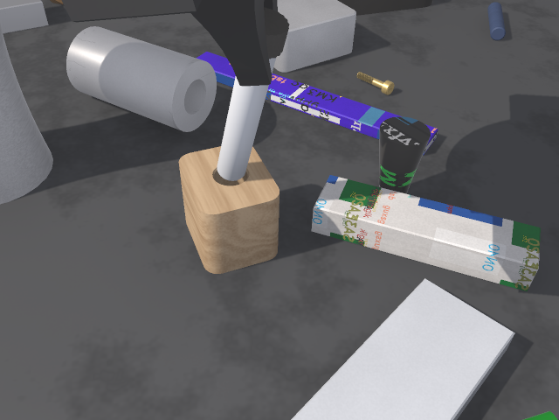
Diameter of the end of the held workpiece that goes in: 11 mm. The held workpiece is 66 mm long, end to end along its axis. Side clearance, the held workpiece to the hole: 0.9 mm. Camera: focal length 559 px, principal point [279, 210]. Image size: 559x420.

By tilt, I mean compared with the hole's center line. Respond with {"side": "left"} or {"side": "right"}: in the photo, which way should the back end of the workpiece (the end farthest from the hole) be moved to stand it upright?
{"side": "left"}
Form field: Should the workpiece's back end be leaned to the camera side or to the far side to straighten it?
The back end should be leaned 10° to the far side.
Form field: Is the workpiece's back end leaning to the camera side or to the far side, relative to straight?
The back end leans 10° to the camera side.
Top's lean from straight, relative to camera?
10° toward the camera.
